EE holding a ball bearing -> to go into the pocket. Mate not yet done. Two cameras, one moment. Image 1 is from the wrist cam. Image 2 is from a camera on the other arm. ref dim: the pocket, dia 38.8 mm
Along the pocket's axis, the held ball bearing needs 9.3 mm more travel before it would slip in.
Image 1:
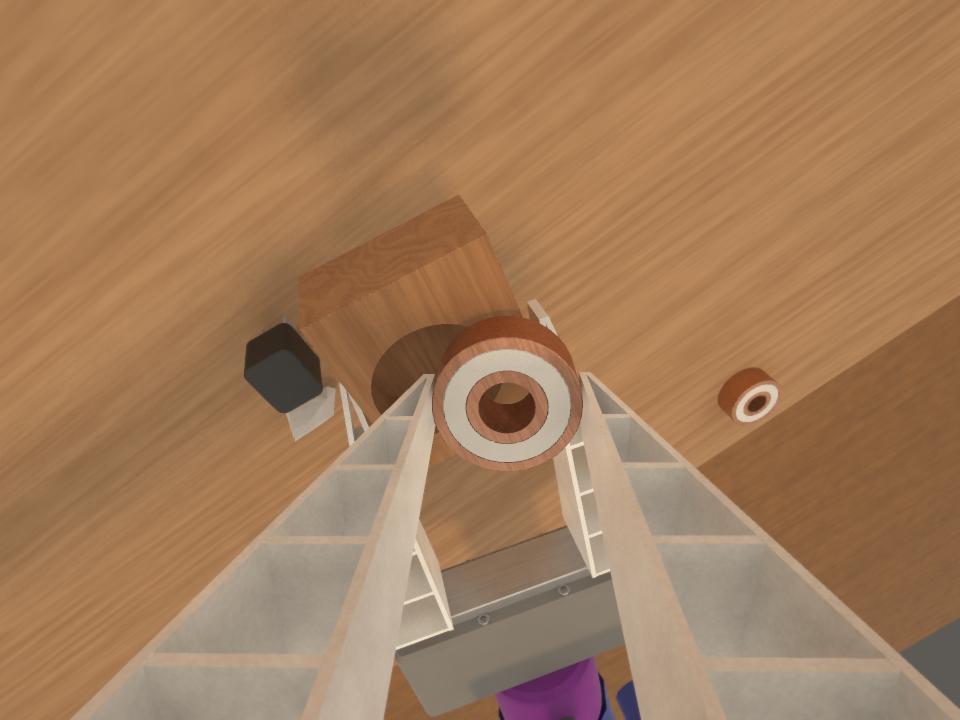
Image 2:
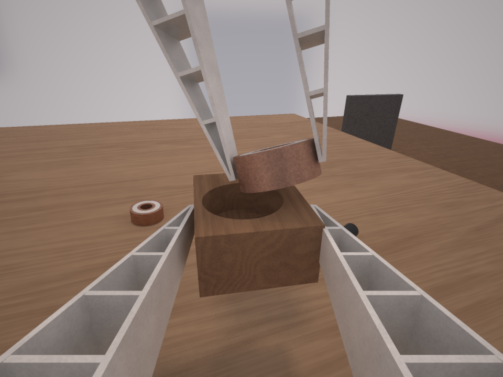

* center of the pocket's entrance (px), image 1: (439, 382)
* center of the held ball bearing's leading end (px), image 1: (506, 381)
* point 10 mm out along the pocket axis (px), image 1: (446, 403)
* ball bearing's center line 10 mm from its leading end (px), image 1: (506, 397)
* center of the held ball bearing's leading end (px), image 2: (280, 181)
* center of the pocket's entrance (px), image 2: (242, 199)
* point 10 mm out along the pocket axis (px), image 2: (242, 179)
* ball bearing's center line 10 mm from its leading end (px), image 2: (275, 160)
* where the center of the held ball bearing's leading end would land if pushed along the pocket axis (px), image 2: (279, 199)
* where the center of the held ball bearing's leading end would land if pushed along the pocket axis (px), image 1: (497, 362)
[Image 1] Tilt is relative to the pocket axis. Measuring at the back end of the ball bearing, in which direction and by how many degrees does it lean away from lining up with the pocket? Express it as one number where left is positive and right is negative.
+12°
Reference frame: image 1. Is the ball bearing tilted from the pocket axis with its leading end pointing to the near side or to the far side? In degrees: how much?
17 deg to the far side
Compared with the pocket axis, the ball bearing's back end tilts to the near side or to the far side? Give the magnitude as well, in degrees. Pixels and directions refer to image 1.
17 deg to the near side
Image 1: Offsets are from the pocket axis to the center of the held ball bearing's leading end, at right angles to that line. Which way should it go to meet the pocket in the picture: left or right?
Left
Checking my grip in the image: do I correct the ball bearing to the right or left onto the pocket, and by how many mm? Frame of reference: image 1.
Left, 17.6 mm
